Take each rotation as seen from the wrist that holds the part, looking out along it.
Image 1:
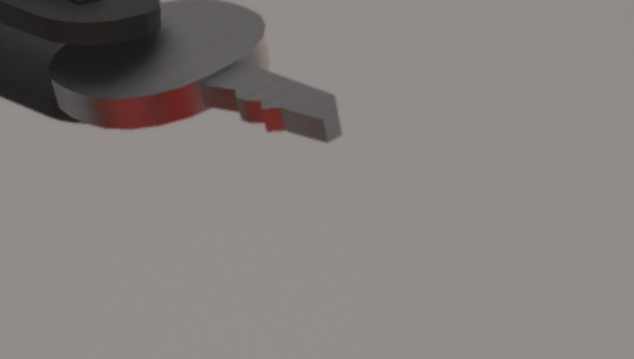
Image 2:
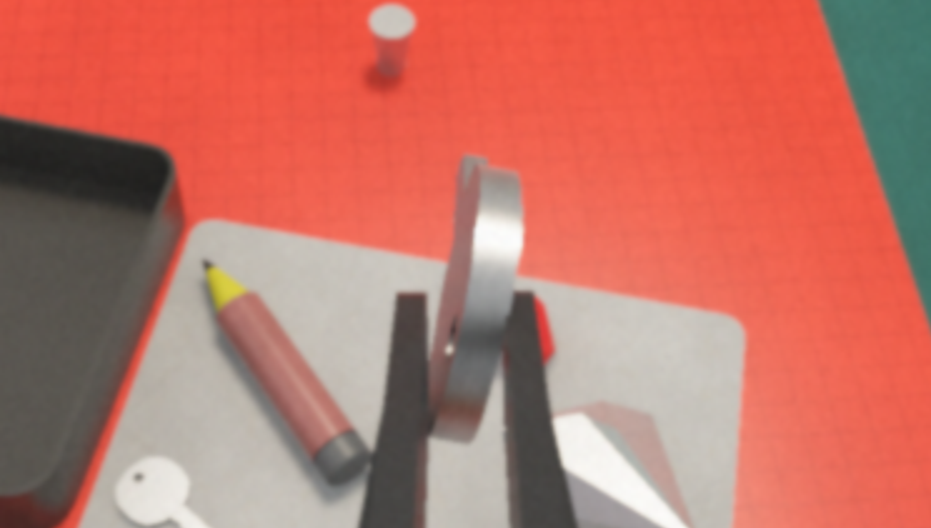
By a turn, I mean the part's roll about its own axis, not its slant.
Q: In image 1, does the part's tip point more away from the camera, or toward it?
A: toward
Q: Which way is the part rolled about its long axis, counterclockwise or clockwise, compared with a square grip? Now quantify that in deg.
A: clockwise, 12.6 deg
